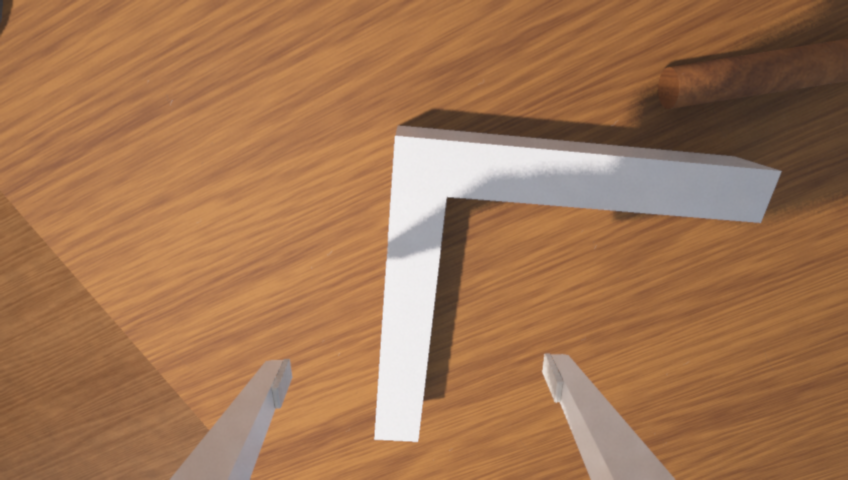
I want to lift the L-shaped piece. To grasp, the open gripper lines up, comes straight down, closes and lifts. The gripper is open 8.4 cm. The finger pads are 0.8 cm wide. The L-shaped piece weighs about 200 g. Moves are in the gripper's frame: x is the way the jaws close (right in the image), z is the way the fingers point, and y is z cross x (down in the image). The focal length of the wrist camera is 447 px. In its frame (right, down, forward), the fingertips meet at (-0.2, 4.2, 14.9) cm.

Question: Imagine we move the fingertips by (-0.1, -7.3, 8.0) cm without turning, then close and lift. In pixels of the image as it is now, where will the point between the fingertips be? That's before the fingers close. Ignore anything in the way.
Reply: (411, 112)

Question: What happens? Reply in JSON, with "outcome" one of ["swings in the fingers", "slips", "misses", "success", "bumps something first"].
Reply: {"outcome": "misses"}
